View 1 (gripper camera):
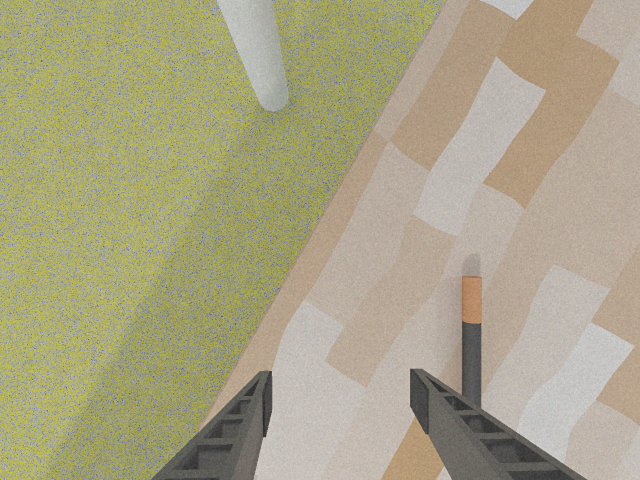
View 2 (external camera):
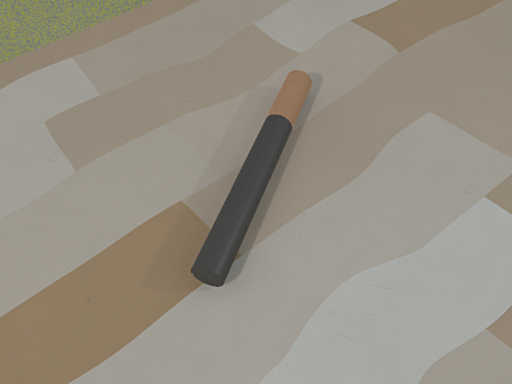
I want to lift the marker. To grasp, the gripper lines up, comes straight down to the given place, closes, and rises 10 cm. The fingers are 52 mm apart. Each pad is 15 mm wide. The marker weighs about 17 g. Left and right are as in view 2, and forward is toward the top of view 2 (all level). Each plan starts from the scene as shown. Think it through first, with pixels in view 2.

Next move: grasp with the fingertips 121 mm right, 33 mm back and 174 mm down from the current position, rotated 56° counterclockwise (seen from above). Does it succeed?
Open fingertips: (249, 104) and (317, 70)
Their height above the table: 8 mm
Way in: clear.
The fingers overlap it by 8 mm from their tips.
They meet a corner or a slope.
That's too steep for friction to hold.
Answer: No.

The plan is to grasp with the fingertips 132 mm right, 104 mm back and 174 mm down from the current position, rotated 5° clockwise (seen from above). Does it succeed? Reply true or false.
Open fingertips: (265, 163) and (360, 197)
Their height above the table: 8 mm
Way in: a finger hits the marker at (266, 142).
Answer: false

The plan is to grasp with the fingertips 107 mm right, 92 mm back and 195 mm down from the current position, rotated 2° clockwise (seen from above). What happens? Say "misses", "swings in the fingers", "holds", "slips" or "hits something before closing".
Open fingertips: (219, 173) and (305, 200)
Their height above the table: -13 mm
Way in: a finger hits the table at (312, 177).
Answer: hits something before closing

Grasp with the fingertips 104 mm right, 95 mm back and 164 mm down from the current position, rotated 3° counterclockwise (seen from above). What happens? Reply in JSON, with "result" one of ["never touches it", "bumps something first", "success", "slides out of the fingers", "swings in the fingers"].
Open fingertips: (208, 141) and (306, 164)
Their height above the table: 18 mm
Way in: clear.
Between the pads: nothing. They close 2 mm short of it.
Answer: {"result": "never touches it"}

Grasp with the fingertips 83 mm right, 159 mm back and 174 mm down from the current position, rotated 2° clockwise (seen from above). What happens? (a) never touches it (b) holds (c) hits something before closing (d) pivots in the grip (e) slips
Open fingertips: (155, 258) and (262, 298)
Their height above the table: 8 mm
Way in: clear.
The fingers overlap it by 8 mm from their tips.
Width at the pads: 15 mm
Once gripped, the pads press on it about 5° from head-on.
Weight: about 17 g
Center of mass: (260, 162), 68 mm horizontally from the middle of where it's gripped
The pads can hold that.
Answer: b

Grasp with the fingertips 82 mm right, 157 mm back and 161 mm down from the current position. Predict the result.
Open fingertips: (150, 240) and (263, 277)
Their height above the table: 21 mm
Way in: clear.
Between the pads: nothing. They close 5 mm short of it.
Answer: The fingers miss it, and close on air.
